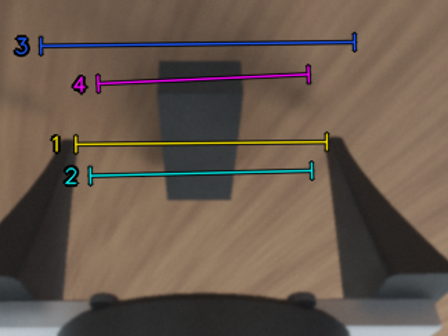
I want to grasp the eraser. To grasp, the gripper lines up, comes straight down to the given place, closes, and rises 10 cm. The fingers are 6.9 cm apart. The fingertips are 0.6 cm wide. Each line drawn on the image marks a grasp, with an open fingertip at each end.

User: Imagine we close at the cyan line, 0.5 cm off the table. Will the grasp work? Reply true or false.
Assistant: true
